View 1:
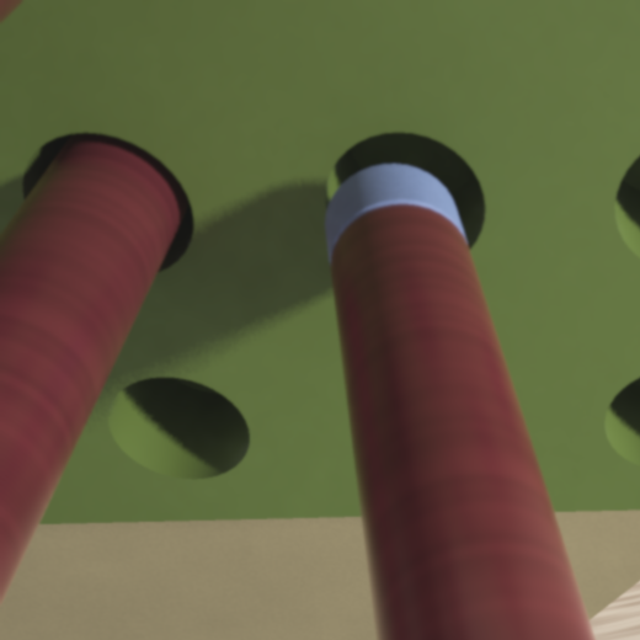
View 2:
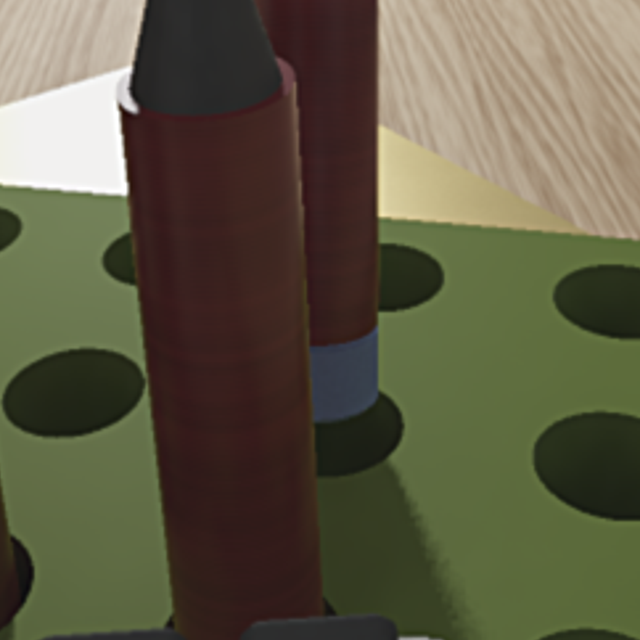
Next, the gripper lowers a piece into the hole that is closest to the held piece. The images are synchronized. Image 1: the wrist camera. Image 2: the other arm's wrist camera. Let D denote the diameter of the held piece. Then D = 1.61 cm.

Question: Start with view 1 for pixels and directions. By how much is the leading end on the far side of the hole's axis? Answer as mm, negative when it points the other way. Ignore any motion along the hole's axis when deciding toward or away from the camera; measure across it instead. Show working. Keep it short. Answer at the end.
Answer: View 1: leading end at (391, 221), hole at (406, 207)
View 2: leading end at (317, 397), hole at (328, 425)
Let g be the gap along the axis, d the offset away from view 1's camera, and s the offset to the right in view 1
s ≈ -1.5 mm
In view 1 it looks 2.0 mm out along the axis: 0.49 g + 0.87 d + 0.01 s = 2.0
In view 2 it looks 3.6 mm out along the axis: 0.78 g - 0.3 d + 0.55 s = 3.6
Solving: g = 5.4 mm, d = -0.7 mm
Answer: -0.7

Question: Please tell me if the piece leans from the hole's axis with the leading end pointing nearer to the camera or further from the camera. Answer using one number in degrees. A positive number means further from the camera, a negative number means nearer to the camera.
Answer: 3

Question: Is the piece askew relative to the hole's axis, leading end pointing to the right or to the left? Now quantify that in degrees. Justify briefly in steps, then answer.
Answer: Leading end at (391, 221)
50 mm back along its center line: (452, 495)
If it were straight, that would be at (343, 509)
The difference has a component of 105.5 px to the right
At about 11.53 px/mm, that's 105.5 / 11.53 = 9.2 mm
Its rear end leans asin(9.2 / 50) = 11° that way, so its leading end points to the left
Answer: 11 deg left

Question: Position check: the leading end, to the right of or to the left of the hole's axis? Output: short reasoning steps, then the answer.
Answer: Leading end at (391, 221), hole at (406, 207)
Gap along the axis ≈ 5.4 mm
Pushed straight in, it lands at (395, 200)
Its miss has a component of 11.8 px to the left
Scale that way ≈ 8.01 px/mm
Offset = 11.8 / 8.01 = 1.5 mm
Answer: left
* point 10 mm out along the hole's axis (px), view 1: (400, 247)
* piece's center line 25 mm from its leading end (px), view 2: (315, 216)
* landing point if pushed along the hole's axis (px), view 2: (318, 430)
